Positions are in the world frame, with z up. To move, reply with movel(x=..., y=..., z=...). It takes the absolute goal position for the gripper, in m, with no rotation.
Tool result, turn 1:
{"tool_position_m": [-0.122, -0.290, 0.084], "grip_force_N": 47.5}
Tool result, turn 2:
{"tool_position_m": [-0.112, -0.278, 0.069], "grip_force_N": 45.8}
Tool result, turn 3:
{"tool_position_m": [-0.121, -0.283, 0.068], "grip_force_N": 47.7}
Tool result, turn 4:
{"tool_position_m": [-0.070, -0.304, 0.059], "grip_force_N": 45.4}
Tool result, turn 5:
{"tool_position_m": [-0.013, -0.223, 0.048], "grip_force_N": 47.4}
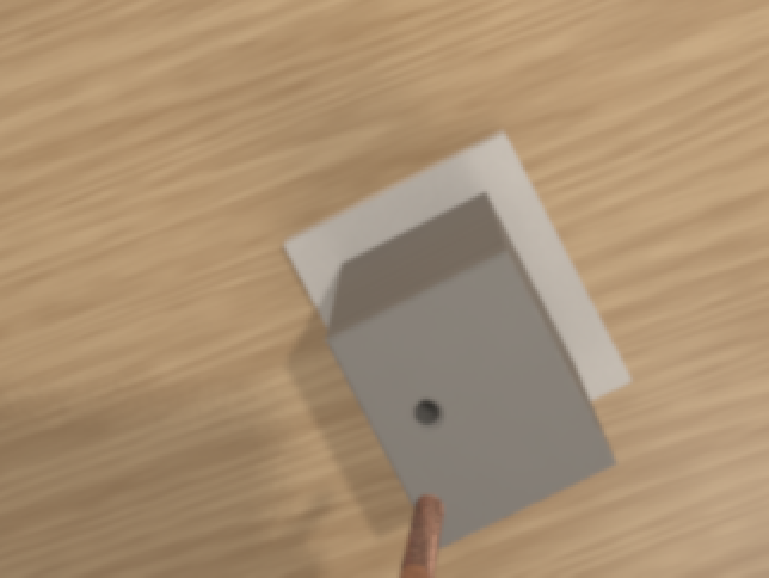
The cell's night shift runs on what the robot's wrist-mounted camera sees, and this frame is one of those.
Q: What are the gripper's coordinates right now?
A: [-0.013, -0.223, 0.048]

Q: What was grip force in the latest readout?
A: 47.4 N
